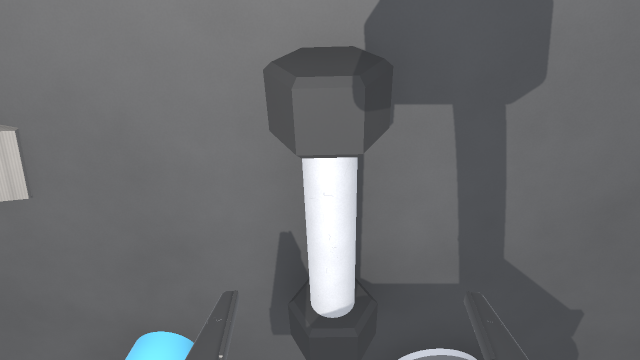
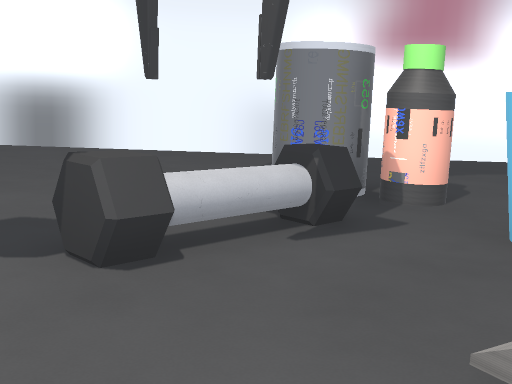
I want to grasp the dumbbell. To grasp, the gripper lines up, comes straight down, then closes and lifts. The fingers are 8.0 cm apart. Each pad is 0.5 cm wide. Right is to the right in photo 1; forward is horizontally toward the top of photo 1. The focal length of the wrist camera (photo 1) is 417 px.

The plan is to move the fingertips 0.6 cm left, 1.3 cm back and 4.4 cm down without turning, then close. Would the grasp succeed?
No.

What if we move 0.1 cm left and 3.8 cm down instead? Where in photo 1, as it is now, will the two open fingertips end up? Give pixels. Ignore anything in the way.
(252, 227) and (437, 228)

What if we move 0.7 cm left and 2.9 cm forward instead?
(207, 231) and (459, 231)

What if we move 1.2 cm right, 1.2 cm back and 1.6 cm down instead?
(277, 286) and (476, 286)

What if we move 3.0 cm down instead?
(251, 239) and (444, 240)

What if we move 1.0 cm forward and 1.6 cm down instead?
(243, 244) and (457, 245)

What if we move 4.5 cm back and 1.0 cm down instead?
(253, 348) and (438, 349)
